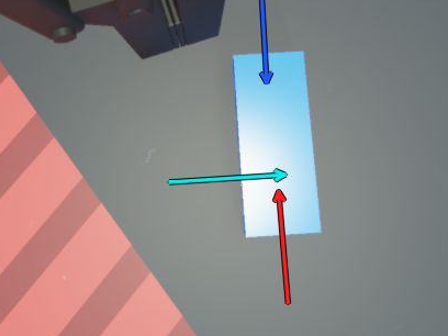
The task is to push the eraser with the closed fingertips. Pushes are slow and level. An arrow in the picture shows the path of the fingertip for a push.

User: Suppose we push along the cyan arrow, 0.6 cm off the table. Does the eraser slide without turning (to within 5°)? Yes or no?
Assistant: No
